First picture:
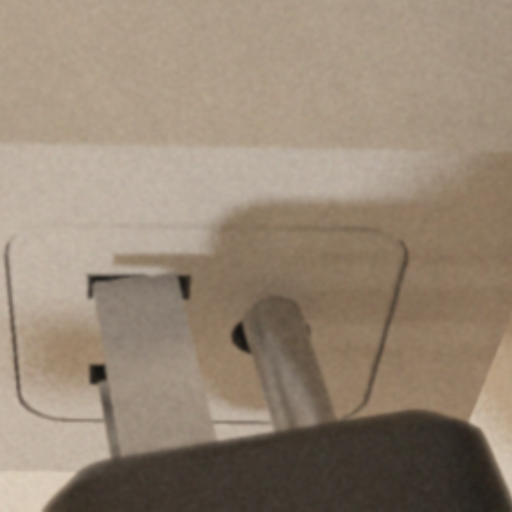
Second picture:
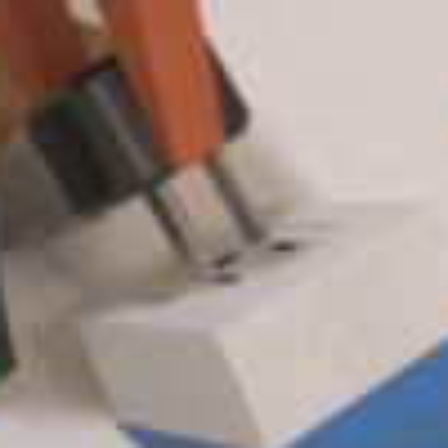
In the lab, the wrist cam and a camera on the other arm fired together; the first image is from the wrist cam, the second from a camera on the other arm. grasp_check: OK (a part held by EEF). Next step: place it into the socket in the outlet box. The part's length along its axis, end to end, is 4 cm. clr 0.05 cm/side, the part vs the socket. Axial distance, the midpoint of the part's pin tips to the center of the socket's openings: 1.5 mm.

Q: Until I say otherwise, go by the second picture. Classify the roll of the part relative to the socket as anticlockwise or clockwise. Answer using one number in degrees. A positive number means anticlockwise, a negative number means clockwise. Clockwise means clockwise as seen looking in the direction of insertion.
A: 1
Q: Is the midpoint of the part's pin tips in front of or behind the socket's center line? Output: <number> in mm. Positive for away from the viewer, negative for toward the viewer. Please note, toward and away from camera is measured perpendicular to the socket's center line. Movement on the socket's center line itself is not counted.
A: -2
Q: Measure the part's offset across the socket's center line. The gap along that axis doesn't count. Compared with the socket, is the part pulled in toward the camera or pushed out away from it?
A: Pulled in
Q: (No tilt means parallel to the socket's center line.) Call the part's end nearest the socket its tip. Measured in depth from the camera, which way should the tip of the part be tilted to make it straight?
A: Away from the camera
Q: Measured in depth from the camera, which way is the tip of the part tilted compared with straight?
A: Toward the camera
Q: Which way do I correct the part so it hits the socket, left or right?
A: right
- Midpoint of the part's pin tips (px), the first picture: (198, 322)
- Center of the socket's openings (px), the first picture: (199, 333)
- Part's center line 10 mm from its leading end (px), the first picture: (226, 431)
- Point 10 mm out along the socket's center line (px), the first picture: (203, 444)
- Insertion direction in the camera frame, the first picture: [0.00, -0.70, 0.71]
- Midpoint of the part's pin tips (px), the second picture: (220, 264)
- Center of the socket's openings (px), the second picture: (239, 262)
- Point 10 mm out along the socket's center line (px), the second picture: (217, 210)
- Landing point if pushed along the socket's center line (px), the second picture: (223, 272)
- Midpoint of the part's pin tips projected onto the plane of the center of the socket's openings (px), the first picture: (197, 306)
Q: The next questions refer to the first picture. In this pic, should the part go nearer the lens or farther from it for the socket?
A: Farther
